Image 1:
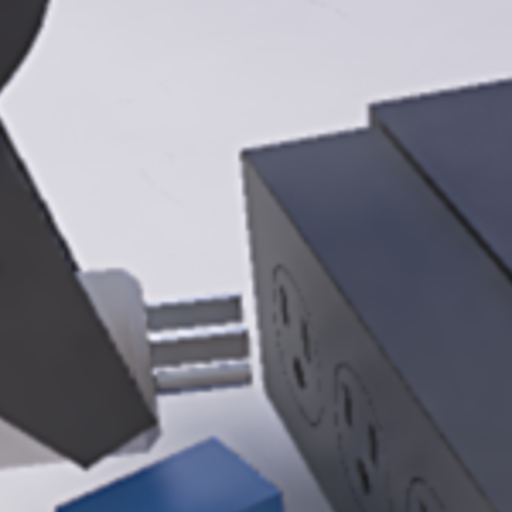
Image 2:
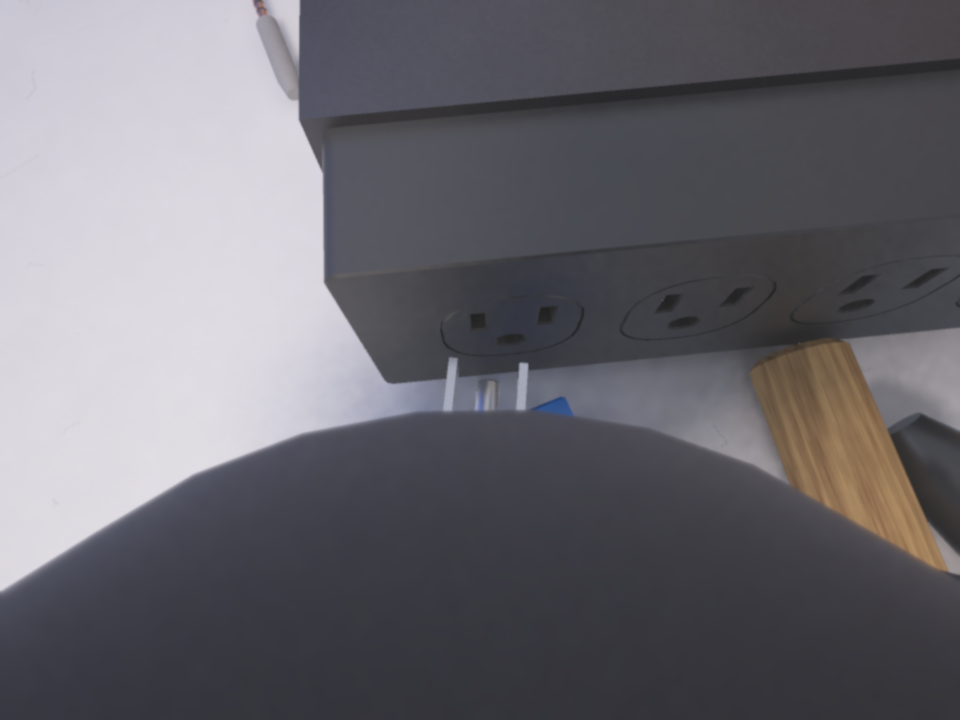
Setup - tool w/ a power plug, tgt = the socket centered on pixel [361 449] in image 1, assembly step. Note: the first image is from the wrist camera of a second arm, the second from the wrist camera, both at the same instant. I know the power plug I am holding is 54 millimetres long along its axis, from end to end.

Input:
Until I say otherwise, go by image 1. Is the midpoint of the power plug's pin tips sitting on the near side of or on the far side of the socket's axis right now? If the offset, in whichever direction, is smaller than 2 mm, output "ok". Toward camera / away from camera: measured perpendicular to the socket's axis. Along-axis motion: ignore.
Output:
far side
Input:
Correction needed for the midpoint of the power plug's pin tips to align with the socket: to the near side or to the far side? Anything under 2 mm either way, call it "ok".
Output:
near side
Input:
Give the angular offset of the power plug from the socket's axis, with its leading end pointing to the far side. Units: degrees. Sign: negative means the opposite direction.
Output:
-9
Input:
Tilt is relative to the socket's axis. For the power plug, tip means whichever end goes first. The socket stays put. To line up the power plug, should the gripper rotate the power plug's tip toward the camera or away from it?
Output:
Rotate the tip 9° away from the camera.
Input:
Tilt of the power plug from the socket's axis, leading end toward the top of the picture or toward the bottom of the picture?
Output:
down
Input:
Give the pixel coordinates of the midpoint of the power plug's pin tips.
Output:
(248, 347)
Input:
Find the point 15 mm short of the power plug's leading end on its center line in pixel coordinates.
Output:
(169, 356)
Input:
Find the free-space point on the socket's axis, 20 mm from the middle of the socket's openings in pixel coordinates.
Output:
(251, 476)
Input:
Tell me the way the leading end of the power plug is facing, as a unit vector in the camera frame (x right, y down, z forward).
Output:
[0.97, -0.13, 0.18]
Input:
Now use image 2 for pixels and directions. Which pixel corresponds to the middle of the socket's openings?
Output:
(693, 311)
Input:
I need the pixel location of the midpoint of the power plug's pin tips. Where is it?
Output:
(488, 372)
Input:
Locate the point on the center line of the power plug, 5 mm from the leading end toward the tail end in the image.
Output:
(486, 397)
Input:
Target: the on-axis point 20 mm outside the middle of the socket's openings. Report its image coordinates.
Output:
(717, 410)
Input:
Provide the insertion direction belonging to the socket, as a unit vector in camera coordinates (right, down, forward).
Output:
[-0.10, -0.94, 0.32]
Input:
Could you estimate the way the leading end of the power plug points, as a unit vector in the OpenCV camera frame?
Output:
[0.09, -0.94, 0.33]
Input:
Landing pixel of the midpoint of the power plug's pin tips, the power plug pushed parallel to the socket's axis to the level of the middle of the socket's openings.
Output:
(484, 334)
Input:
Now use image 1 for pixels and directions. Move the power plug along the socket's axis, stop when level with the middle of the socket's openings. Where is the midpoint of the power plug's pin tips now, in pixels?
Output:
(288, 339)
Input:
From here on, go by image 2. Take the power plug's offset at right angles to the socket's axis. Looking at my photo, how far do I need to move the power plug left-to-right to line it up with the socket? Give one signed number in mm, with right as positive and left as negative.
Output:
+40.5 mm
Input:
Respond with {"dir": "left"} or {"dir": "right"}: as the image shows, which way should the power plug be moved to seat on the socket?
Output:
{"dir": "right"}
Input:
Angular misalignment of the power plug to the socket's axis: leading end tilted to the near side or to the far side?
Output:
far side
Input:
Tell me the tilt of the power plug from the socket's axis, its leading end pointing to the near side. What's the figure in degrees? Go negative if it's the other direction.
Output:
-3
